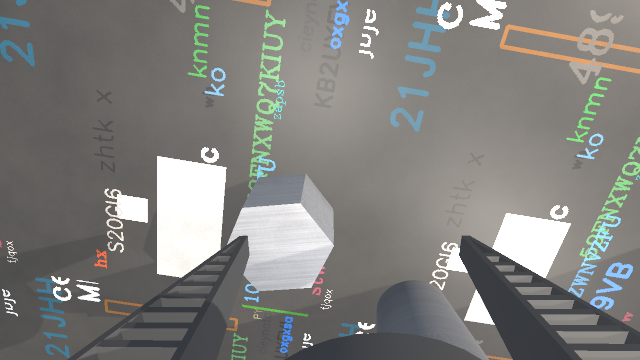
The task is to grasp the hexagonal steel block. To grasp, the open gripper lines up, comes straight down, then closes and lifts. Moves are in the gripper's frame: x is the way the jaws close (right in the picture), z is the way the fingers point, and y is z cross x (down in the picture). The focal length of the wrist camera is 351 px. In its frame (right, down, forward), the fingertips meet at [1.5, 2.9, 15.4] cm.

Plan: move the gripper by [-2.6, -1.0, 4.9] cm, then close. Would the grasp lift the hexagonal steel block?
No.

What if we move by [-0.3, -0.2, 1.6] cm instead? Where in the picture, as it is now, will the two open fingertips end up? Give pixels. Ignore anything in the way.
[248, 225] and [442, 225]

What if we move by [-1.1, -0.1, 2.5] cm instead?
[237, 217] and [420, 217]

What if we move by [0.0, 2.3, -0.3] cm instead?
[251, 291] and [455, 292]

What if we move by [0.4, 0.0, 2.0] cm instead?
[264, 224] and [454, 224]
